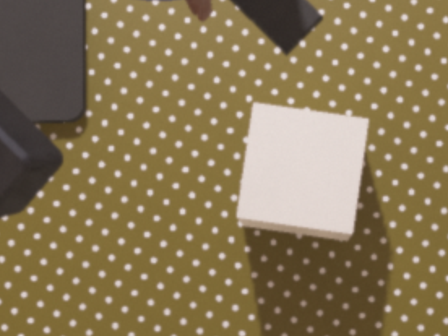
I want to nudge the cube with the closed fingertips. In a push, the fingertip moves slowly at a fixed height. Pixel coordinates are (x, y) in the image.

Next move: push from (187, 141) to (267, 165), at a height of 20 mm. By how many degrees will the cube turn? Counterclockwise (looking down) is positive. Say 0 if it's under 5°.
0
